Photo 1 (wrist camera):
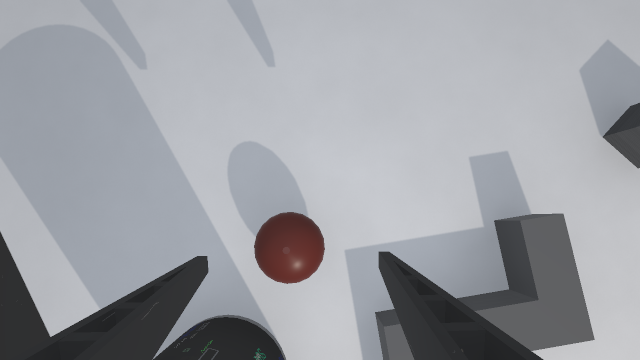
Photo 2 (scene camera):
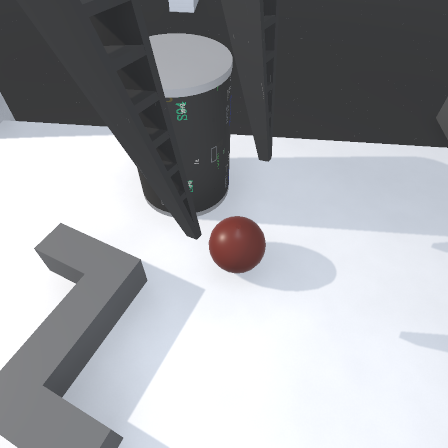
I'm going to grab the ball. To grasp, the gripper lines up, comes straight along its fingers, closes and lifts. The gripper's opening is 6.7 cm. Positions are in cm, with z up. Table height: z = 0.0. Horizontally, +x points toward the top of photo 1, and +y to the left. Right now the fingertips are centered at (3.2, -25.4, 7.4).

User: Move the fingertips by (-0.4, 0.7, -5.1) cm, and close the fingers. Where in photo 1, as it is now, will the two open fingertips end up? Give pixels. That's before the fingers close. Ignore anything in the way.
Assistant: (226, 259) and (349, 256)

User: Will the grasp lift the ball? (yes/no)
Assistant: yes

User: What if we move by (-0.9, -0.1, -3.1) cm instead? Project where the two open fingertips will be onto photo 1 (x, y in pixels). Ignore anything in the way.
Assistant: (229, 273) and (368, 270)

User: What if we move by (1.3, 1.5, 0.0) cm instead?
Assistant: (171, 230) and (340, 226)
